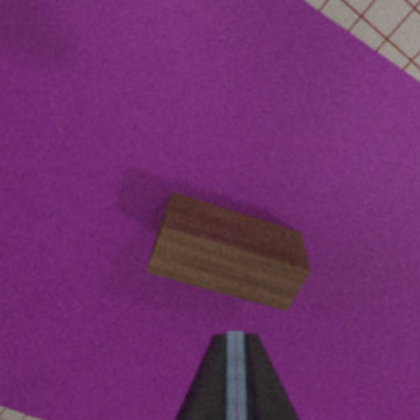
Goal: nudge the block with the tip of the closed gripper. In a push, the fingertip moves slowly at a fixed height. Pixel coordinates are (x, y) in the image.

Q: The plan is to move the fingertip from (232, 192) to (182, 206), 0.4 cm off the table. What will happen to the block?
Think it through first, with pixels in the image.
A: In the image, it goes mostly left.
The center of mass is at (228, 250). Projected to the push's height, it's at (228, 237).
The push's line passes above the center of mass.
Pushing left, above the center of mass, turns it counterclockwise.
Answer: It slides, and turns counterclockwise by about 15° (seen from above).
